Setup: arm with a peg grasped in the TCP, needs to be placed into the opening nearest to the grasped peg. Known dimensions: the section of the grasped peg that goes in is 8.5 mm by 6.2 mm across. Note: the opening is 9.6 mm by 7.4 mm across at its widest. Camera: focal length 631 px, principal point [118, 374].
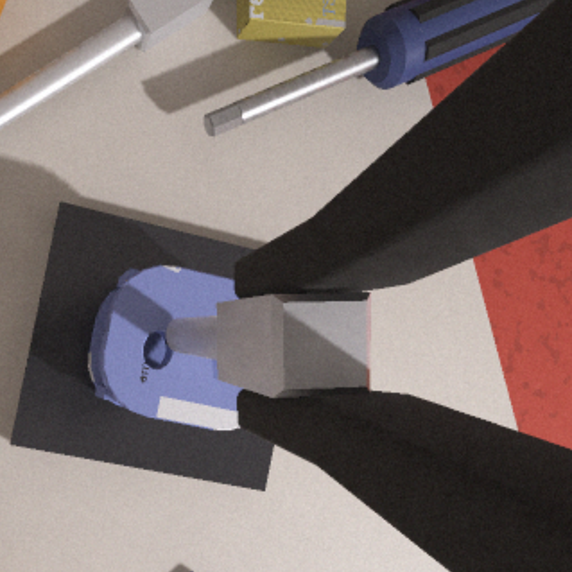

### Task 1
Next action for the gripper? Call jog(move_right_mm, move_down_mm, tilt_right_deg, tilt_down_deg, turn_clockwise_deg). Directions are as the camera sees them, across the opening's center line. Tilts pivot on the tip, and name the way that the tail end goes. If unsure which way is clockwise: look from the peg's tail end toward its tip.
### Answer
jog(-4.7, 3.6, 3, -3, 14)
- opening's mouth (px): [157, 349]
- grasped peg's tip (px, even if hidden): [177, 335]
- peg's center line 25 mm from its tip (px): [201, 336]
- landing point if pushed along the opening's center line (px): [175, 335]
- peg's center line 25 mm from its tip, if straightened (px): [207, 330]
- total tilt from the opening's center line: 4°
